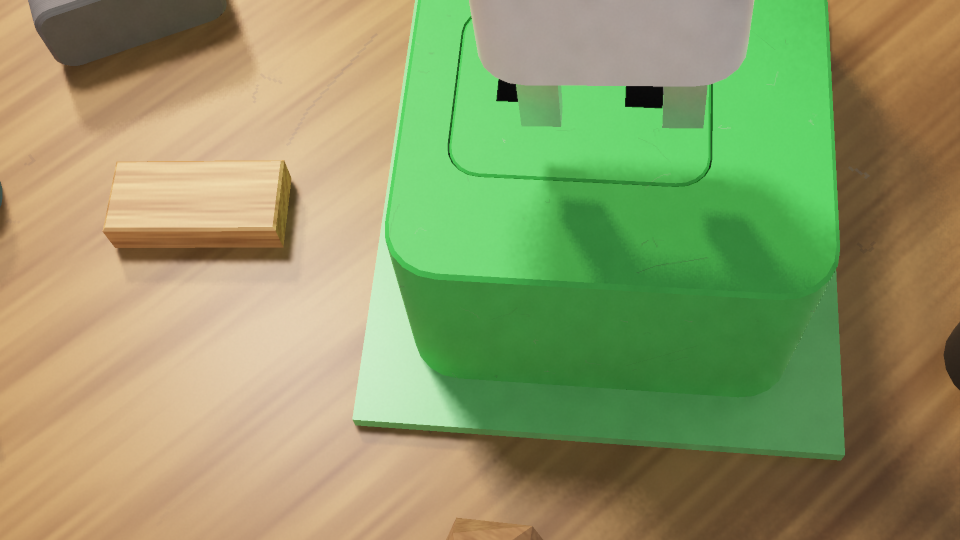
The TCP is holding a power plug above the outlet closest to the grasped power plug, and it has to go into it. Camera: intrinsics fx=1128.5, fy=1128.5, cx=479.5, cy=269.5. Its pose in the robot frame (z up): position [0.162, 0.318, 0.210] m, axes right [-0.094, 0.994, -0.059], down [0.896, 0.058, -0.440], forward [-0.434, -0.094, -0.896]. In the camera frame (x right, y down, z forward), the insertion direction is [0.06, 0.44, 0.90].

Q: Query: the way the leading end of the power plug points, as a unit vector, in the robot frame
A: [0.06, 0.06, -1.00]
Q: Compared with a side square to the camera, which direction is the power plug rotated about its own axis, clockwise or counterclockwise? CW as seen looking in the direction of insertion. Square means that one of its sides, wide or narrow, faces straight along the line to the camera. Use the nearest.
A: Clockwise
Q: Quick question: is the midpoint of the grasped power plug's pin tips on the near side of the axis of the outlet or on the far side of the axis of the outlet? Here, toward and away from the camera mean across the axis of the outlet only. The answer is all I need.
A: Near side
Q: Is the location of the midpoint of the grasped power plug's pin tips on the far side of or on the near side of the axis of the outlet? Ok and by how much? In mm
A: 12 mm to the near side
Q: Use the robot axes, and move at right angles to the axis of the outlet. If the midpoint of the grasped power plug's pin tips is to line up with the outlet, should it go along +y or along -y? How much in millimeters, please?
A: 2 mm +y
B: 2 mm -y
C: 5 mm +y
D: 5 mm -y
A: D
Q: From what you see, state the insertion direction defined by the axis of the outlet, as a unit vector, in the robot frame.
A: [0.00, 0.00, -1.00]
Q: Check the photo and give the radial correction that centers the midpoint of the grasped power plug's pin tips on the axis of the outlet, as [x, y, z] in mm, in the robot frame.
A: [-12.5, -5.1, 0.0]
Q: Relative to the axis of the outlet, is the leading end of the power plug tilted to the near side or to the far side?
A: Near side
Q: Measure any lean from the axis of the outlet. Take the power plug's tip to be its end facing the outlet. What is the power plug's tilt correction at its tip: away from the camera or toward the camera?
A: The tip needs 3° away from the camera.
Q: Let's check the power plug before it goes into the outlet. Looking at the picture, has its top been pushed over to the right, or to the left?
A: Left
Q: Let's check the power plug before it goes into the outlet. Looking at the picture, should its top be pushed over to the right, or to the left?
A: Right
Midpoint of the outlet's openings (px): [582, 92]
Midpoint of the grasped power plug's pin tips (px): [611, 119]
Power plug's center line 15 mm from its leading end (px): [610, 56]
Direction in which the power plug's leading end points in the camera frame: [0.11, 0.49, 0.86]
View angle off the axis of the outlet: 35 degrees
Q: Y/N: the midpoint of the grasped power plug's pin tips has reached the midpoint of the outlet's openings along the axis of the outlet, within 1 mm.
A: No
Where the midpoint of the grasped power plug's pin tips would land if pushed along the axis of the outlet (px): [608, 156]
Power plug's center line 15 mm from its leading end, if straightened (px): [616, 61]
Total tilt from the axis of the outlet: 5 degrees
